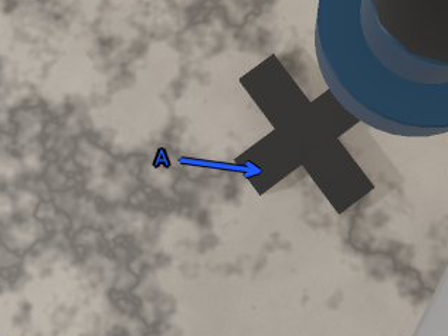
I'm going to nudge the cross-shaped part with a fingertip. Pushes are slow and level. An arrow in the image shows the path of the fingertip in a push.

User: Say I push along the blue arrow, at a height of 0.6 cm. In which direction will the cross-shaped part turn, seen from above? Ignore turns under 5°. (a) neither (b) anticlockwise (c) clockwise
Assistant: b
